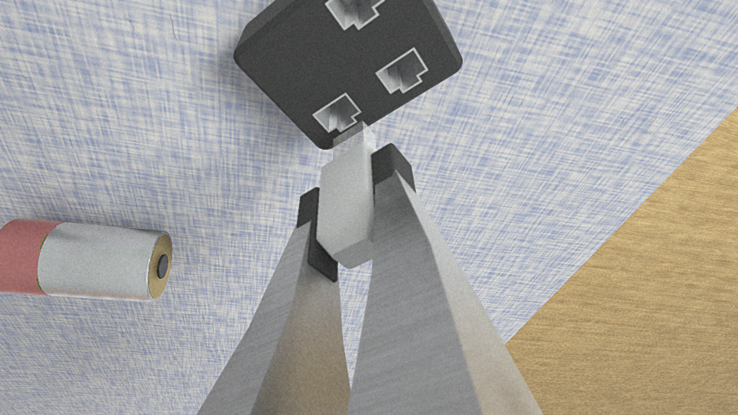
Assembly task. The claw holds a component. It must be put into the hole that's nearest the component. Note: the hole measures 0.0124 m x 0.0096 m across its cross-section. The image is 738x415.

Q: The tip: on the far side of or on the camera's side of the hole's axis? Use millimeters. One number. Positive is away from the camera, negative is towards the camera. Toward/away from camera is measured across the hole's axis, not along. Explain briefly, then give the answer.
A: Tip at [354, 136], hole at [336, 113]
Gap along the axis ≈ 7.3 mm
Pushed straight in, it lands at [353, 123]
Its miss has a component of 10.1 px away from the camera
Scale that way ≈ 2.63 px/mm
Offset = 10.1 / 2.63 = 3.8 mm
Final answer: 3.8
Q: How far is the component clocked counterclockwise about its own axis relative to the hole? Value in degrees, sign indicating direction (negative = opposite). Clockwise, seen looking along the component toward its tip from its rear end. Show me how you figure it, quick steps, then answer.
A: Across its tip, its midline runs from [339, 145] to [368, 127]
Matched to the hole, that would run from [339, 145] to [369, 127]
So it's rolled about 1° counterclockwise
Final answer: 1
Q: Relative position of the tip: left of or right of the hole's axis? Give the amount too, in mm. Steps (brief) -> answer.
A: Tip at [354, 136], hole at [336, 113]
Gap along the axis ≈ 7.3 mm
Pushed straight in, it lands at [353, 123]
Its miss has a component of 16.9 px right
Scale that way ≈ 3.05 px/mm
Offset = 16.9 / 3.05 = 5.5 mm
Final answer: Right, 5.5 mm
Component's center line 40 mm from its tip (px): [356, 229]
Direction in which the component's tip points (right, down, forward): [-0.04, -0.71, 0.71]
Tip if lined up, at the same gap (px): [336, 126]
